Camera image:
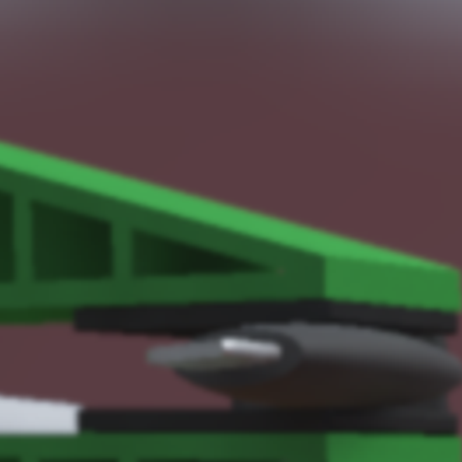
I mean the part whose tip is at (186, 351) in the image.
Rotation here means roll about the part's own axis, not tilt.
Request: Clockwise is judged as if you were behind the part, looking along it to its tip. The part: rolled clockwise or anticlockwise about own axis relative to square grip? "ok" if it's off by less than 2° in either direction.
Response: clockwise
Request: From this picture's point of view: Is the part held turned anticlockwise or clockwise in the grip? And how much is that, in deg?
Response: anticlockwise, 6°
